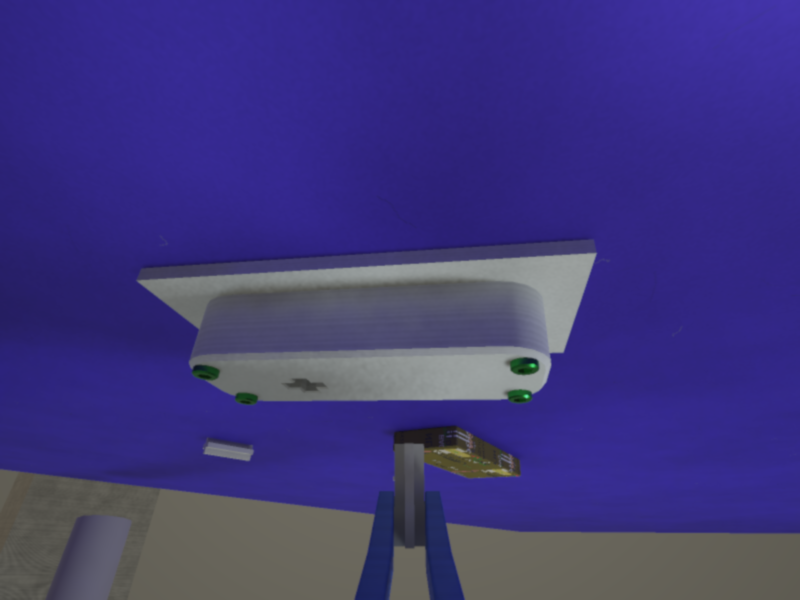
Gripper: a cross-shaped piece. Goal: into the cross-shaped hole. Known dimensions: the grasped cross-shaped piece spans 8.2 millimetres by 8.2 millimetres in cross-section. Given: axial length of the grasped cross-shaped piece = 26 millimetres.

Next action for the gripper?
Tilt the cross-shaped piece's back end 4° to the left and 9° nearer to the camera, pivoting on its tip. Twist it 10° anticlockwise, as seen from its back end. Move the cross-shaped piece 27.8 mm to the left and 27.6 mm nearer to the camera. Then push it straight in.

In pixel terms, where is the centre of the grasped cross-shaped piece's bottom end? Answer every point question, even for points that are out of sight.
[409, 444]

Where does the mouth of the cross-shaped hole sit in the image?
[305, 386]

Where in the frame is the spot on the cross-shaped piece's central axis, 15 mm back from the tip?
[409, 501]

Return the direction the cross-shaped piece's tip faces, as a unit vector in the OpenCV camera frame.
[-0.01, -0.94, 0.34]

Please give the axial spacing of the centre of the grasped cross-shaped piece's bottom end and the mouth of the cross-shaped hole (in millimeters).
5.5

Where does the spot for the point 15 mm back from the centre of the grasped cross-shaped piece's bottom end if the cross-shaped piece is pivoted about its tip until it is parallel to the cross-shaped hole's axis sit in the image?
[406, 501]

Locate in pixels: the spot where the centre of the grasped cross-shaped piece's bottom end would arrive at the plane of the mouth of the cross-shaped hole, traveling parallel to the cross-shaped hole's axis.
[409, 424]
